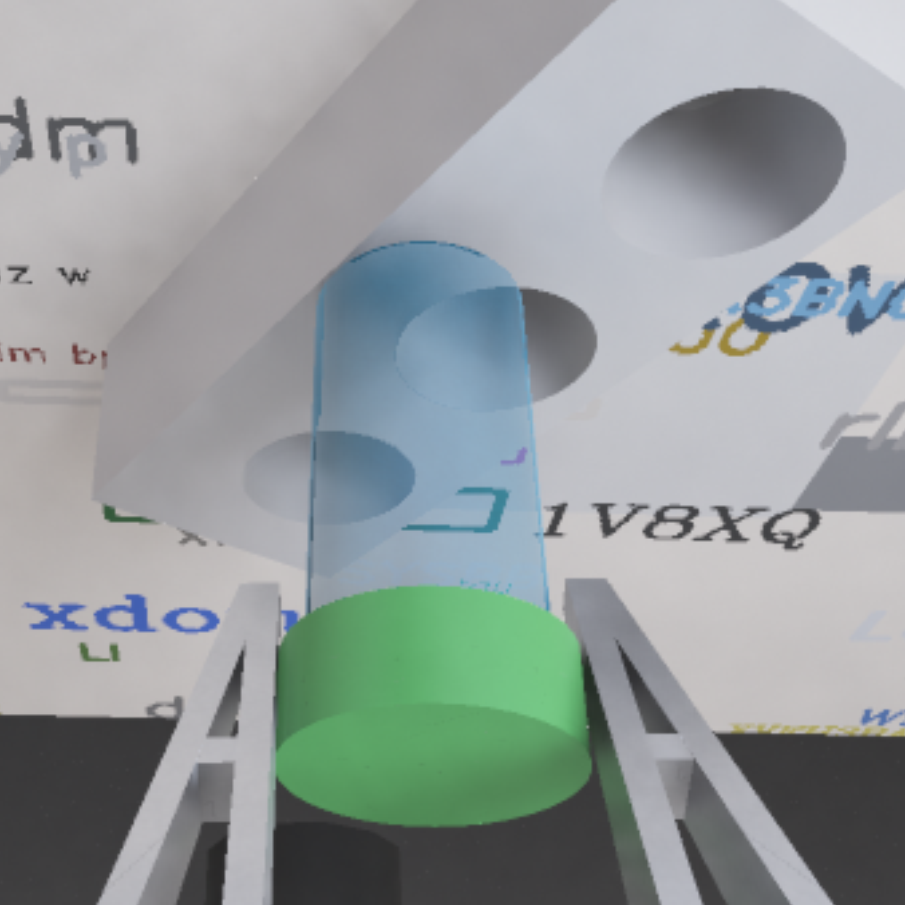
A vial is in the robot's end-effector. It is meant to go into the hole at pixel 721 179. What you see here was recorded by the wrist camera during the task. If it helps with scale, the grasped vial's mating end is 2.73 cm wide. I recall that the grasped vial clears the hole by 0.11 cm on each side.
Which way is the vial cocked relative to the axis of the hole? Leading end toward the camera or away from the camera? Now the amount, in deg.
away, 2.3°
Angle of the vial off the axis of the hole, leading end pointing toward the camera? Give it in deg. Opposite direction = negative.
-2.3
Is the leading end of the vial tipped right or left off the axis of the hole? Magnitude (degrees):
right, 1.4°
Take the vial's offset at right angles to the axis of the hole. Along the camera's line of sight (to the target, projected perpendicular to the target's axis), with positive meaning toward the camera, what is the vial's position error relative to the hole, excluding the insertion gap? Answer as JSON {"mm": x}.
{"mm": -6.7}
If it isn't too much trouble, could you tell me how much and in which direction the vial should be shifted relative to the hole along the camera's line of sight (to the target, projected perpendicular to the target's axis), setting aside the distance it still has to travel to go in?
6.7 mm toward the camera
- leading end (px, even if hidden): [418, 308]
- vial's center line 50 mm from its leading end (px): [427, 647]
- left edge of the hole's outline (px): [601, 201]
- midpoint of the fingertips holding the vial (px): [421, 595]
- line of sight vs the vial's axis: 48.2°
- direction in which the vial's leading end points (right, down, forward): [0.04, -0.80, 0.60]
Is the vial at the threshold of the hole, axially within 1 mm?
no
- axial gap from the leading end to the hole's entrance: 6.7 mm
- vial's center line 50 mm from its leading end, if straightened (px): [441, 654]
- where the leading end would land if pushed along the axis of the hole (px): [416, 270]
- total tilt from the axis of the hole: 2.6°
